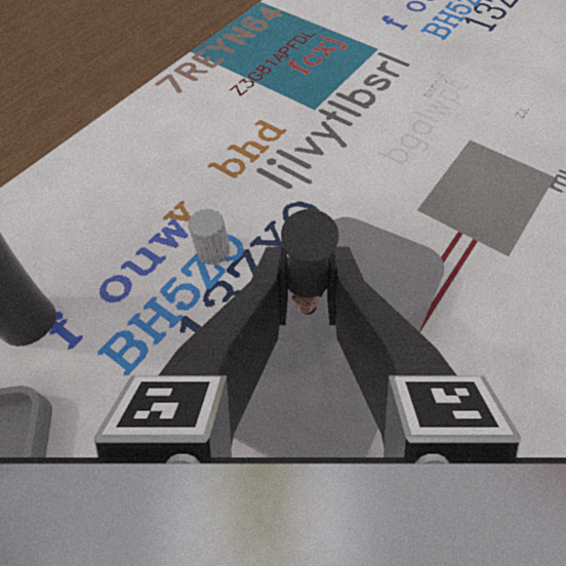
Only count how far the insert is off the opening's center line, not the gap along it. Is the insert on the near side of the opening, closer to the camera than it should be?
Yes
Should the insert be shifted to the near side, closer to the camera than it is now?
No
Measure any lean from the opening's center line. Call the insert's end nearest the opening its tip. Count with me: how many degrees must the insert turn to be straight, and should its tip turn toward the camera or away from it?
10 degrees, toward the camera.
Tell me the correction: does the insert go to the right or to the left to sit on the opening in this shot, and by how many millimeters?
To the right, 1 millimeter
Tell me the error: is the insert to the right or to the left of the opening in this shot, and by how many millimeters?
To the left, 1 millimeter
